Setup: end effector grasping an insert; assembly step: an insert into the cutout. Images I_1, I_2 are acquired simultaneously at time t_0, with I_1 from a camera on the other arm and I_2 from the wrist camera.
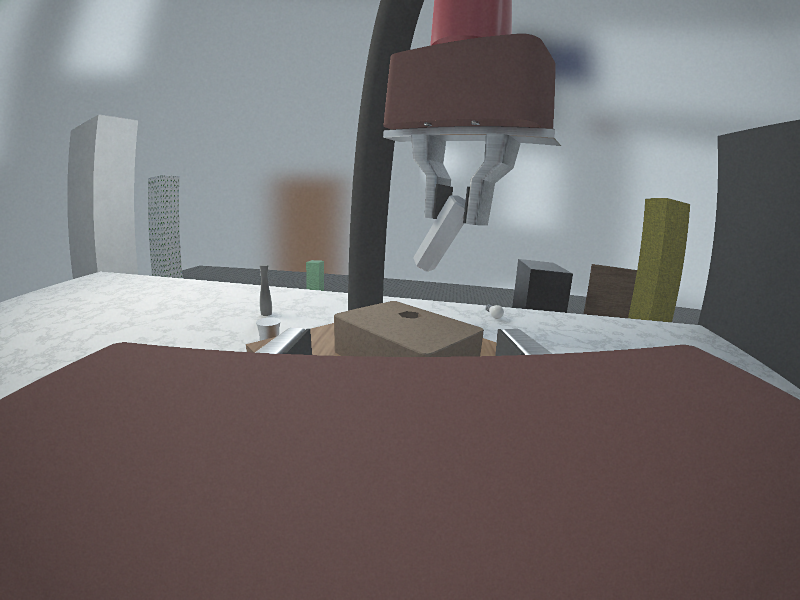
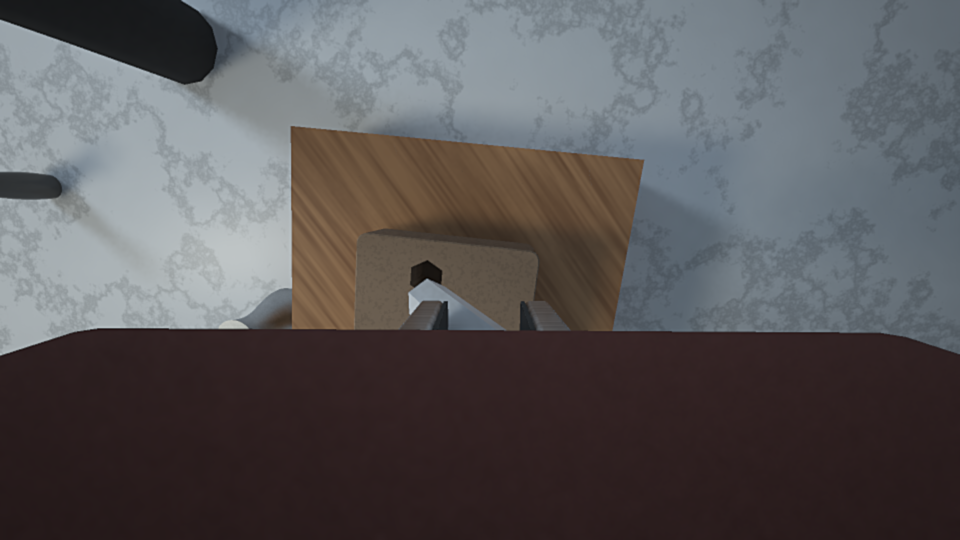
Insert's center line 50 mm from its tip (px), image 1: (457, 209)
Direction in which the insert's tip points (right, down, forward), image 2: [-0.49, -0.25, 0.83]
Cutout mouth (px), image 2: (426, 277)
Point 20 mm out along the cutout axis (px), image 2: (416, 287)

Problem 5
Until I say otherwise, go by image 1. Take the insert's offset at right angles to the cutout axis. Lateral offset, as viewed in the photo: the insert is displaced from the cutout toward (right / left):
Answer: Right

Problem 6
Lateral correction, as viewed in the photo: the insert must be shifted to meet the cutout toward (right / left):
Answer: Left
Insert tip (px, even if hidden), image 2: (426, 299)

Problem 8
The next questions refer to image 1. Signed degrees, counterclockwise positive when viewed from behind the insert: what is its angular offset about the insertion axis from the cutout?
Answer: +5.7
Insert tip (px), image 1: (423, 264)

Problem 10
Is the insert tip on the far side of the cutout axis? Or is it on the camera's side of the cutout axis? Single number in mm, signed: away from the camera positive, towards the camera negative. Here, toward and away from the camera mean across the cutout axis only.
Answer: -4.9

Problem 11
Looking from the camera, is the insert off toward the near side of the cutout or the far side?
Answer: Near side
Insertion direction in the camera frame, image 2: [0.06, -0.19, 0.98]
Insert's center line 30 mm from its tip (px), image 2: (459, 327)
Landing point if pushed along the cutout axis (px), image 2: (443, 277)
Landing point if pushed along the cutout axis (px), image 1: (419, 317)

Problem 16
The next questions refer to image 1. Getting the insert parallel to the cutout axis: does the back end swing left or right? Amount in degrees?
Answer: Left, 23.7 degrees

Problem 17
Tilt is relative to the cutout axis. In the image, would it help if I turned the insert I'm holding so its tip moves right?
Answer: Yes

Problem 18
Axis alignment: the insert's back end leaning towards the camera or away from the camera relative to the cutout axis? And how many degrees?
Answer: Towards, 24.5 degrees
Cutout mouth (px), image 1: (410, 314)

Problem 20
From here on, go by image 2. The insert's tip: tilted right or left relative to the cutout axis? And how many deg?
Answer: Left, 33.2 degrees

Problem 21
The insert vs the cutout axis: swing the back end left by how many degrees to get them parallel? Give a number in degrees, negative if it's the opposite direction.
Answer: 33.2
